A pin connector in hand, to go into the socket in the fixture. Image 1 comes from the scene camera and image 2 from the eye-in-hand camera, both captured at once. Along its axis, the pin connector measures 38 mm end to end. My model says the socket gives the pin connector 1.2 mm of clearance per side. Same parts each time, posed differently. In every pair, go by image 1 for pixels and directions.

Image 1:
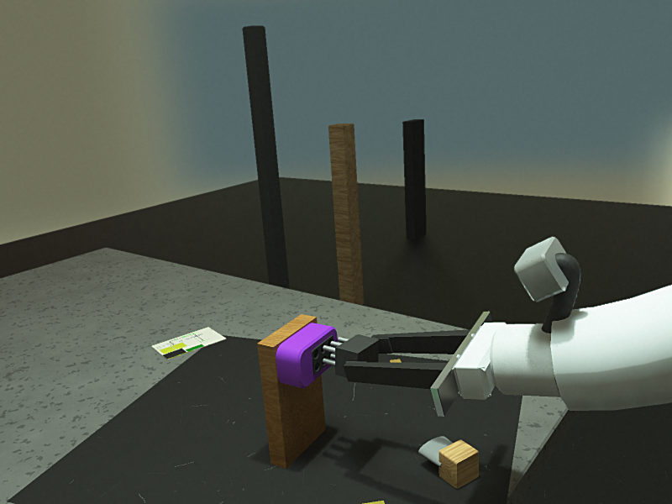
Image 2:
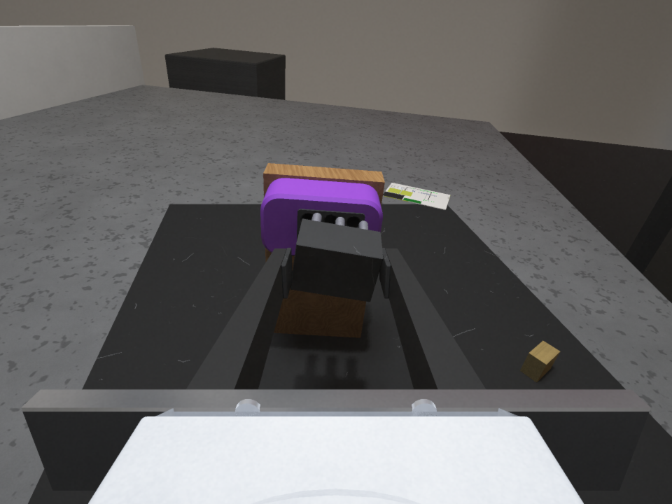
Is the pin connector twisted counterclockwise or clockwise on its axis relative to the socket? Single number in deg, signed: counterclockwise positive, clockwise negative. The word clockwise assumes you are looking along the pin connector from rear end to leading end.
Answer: -5
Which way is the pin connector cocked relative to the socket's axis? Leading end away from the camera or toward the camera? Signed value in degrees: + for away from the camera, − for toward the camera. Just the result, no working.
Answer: 1
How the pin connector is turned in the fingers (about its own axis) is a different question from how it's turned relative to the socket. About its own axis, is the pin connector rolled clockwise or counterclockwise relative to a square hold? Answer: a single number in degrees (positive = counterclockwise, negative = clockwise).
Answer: -10

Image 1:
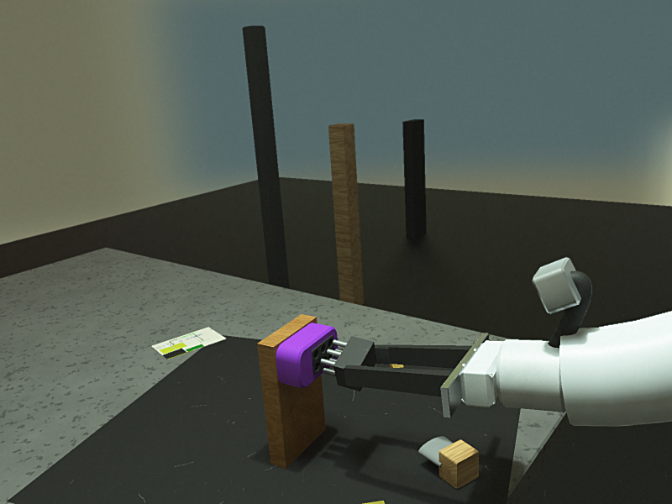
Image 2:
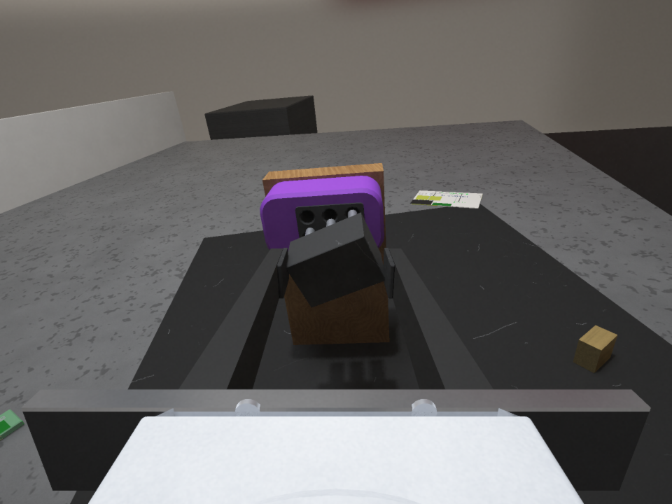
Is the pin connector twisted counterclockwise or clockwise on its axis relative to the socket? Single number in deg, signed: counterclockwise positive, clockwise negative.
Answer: 20
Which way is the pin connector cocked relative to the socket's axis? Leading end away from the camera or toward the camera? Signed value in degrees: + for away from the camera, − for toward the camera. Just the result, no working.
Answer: -5
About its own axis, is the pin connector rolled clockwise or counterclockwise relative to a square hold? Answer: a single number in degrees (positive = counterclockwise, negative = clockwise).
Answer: 25
